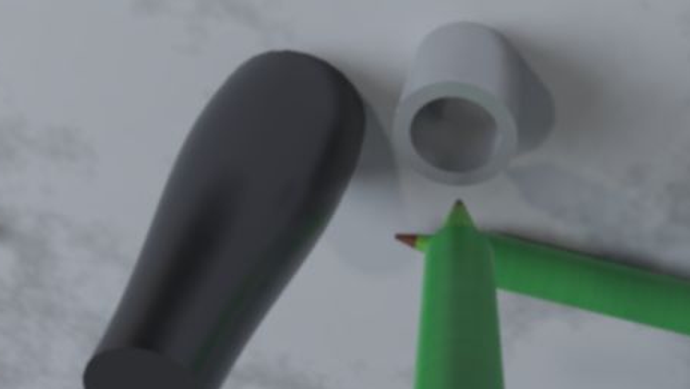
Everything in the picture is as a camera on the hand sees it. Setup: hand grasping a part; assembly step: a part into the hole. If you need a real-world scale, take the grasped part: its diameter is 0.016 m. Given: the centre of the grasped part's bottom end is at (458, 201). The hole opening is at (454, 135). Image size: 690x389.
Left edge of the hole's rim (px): (410, 127)
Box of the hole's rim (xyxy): [409, 96, 500, 172]
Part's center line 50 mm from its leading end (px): (458, 310)
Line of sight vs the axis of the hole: 36°
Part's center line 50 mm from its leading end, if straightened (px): (432, 363)
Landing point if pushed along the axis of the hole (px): (460, 194)

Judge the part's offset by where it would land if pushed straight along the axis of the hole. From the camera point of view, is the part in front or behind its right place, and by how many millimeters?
Behind, 18.7 mm

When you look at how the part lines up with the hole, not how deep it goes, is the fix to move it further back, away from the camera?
No

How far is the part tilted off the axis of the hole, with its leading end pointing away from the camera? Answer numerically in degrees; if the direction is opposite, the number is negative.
16

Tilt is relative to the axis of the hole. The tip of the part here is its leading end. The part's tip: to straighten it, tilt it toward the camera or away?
Toward, by 16°.

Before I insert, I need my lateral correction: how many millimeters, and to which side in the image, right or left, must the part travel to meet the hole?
4.1 mm, left

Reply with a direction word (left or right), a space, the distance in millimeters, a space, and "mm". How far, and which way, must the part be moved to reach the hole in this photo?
left 4.1 mm
